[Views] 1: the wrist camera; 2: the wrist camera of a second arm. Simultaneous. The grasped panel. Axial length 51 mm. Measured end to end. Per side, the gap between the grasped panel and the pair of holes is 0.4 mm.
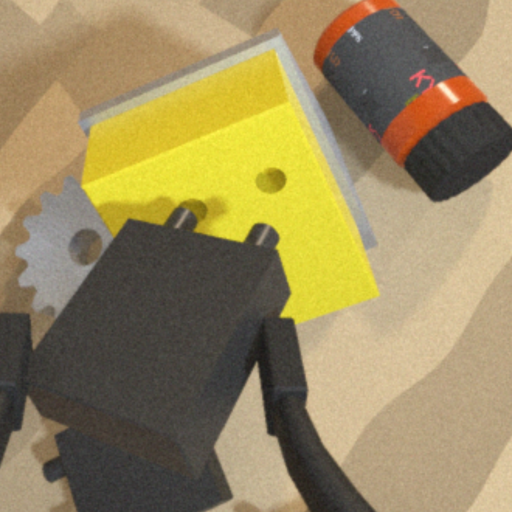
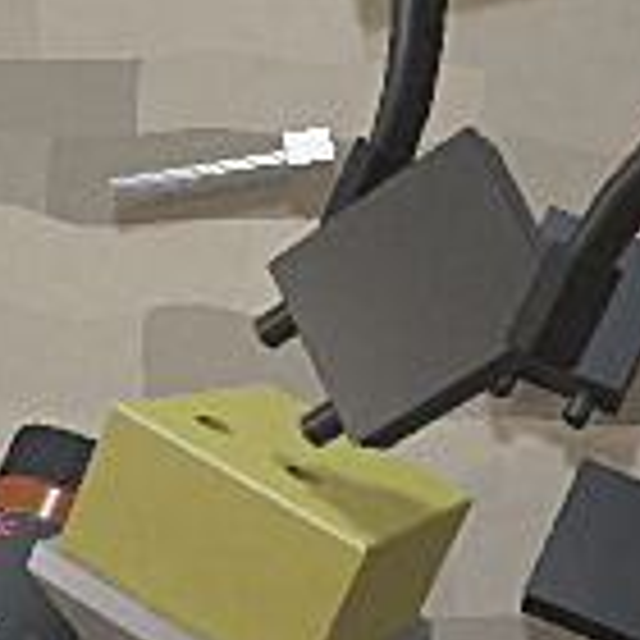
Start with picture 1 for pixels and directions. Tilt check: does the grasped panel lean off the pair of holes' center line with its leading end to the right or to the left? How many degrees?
30° right
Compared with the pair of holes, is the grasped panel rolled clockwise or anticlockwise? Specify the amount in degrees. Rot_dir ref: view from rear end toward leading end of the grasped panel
11° clockwise
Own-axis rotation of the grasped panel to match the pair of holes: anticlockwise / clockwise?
anticlockwise
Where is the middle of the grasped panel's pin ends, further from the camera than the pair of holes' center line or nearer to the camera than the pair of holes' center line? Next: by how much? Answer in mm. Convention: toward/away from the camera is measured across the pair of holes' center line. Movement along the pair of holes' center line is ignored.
2.7 mm nearer
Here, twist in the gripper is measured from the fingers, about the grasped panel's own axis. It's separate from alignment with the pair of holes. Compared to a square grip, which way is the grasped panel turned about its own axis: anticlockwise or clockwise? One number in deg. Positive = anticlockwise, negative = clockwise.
21
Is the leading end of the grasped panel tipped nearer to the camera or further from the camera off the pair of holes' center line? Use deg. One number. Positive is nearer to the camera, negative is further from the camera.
13
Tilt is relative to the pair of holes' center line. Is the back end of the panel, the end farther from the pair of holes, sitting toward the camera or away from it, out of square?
Away from it
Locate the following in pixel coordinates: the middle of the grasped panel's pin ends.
x=225, y=223
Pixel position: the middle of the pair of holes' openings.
x=231, y=196
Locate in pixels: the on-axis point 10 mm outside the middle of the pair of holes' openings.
x=234, y=221
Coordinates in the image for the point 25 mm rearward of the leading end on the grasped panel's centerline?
x=170, y=313
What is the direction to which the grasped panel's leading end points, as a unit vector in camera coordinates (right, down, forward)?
[0.50, -0.62, 0.61]
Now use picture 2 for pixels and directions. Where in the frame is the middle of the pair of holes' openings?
x=258, y=449
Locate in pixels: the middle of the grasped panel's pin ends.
x=285, y=384
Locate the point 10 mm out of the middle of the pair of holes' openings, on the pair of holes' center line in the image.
x=280, y=400
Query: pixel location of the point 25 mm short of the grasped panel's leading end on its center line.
x=401, y=309
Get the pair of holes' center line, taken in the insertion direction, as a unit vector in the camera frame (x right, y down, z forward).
[-0.41, 0.87, 0.28]
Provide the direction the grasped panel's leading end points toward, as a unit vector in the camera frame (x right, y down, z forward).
[-0.81, 0.47, 0.34]
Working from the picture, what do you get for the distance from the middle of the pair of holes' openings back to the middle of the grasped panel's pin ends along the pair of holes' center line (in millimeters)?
13.8
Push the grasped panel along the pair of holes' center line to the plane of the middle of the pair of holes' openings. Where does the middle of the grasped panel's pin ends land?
x=255, y=454
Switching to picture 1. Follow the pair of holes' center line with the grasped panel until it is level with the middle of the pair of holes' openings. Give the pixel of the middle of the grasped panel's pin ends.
x=221, y=187
